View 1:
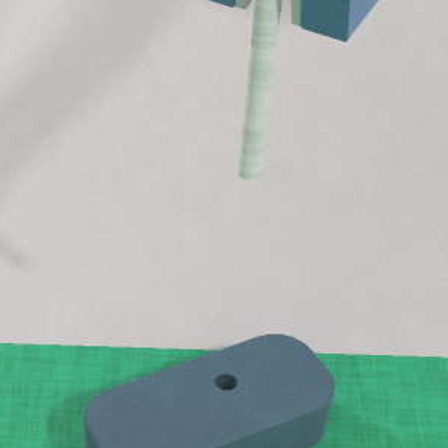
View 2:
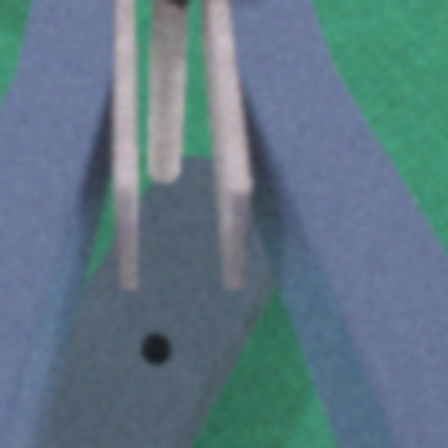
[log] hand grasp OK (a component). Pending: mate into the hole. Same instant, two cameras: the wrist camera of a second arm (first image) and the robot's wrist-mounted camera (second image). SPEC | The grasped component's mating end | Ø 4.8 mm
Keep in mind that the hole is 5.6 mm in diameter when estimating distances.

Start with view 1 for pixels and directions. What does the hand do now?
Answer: It's lined up and straight, so slide it straight in.
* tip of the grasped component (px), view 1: (249, 173)
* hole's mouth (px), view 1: (226, 381)
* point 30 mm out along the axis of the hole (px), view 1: (236, 291)
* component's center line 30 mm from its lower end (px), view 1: (264, 39)
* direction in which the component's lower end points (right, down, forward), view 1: [0.01, 0.63, 0.77]
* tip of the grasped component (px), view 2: (163, 168)
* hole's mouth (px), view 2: (156, 348)
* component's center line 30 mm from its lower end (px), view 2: (168, 51)
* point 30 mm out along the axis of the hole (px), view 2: (158, 270)
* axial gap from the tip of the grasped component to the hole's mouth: 62.6 mm
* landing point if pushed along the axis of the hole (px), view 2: (158, 348)
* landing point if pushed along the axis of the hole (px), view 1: (225, 381)

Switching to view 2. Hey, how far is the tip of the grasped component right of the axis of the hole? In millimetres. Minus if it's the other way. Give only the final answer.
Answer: 0.3
